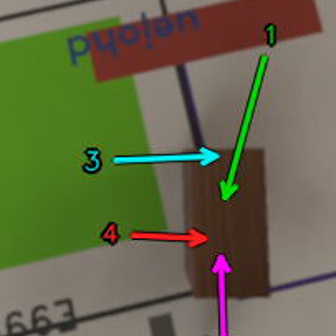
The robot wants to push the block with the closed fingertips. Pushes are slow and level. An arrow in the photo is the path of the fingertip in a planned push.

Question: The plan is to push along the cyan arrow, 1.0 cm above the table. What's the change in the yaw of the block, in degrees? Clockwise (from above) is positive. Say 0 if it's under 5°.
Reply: 43
